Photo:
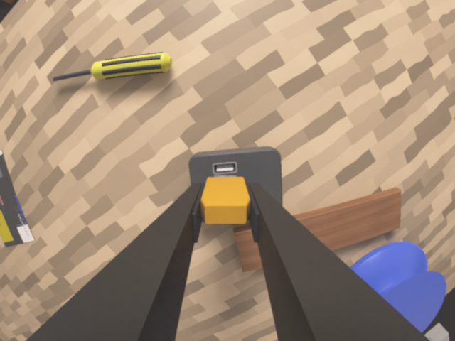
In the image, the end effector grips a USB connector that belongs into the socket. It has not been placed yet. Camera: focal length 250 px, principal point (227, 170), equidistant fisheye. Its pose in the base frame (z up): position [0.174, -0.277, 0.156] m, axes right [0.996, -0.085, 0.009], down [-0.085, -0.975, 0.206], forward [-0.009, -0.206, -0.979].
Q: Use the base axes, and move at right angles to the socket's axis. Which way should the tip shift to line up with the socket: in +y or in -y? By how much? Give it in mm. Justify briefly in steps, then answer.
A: Move right ≈ -0.4 mm, along [1.00, -0.08, 0.00]
Move down in the image ≈ -4.1 mm, along [-0.08, -1.00, 0.00]
y: -0.4 × -0.08 + -4.1 × -1.0 = 4.1 mm
Final answer: +y, 4.1 mm

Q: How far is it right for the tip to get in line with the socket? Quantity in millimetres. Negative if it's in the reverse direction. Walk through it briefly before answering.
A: Tip at (225, 179), socket at (224, 168)
Gap along the axis ≈ 10.8 mm
Pushed straight in, it lands at (225, 174)
Its miss has a component of 0.7 px right
Scale that way ≈ 1.71 px/mm
Offset = 0.7 / 1.71 = 0.4 mm
Final answer: -0.4

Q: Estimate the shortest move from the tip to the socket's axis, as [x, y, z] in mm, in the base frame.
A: [0.0, 4.1, 0.0]

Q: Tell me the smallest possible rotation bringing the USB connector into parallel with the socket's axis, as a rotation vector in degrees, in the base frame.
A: [0, 0, 0]

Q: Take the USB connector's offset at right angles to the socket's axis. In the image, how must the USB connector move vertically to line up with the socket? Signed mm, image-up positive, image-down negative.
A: +4.1 mm

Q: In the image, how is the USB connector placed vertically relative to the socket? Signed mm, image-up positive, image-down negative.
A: -4.1 mm

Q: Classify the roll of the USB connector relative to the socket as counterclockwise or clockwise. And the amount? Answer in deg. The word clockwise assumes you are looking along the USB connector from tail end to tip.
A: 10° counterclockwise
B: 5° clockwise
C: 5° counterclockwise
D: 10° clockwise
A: B

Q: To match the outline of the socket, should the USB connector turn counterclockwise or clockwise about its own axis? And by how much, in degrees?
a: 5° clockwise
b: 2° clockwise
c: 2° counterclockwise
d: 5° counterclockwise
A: d
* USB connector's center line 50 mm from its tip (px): (225, 212)
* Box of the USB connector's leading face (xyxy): [214, 175, 236, 183]
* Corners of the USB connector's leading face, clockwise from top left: (214, 175), (236, 175), (236, 183), (214, 183)
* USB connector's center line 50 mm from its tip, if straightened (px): (225, 213)
